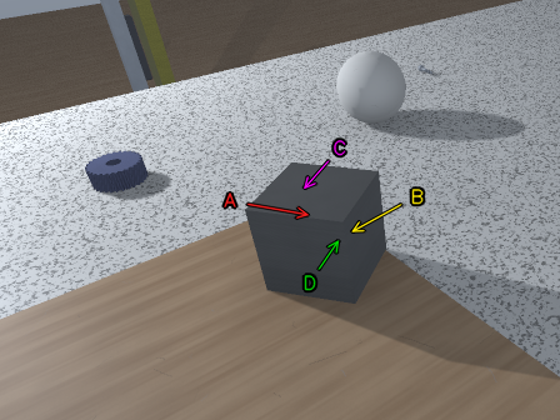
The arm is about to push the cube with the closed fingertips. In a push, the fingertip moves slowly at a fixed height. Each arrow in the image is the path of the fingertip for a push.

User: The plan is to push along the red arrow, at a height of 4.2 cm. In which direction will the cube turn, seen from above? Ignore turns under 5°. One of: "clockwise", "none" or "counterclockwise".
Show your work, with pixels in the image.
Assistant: The push goes from [247, 204] to [307, 214].
In the image, it goes mostly right.
The center of mass is at [322, 230]. Projected to the push's height, it's at [320, 216].
The push's line passes through the center of mass.
Pushing right, through the center of mass, slides it with almost no turn.
Answer: none
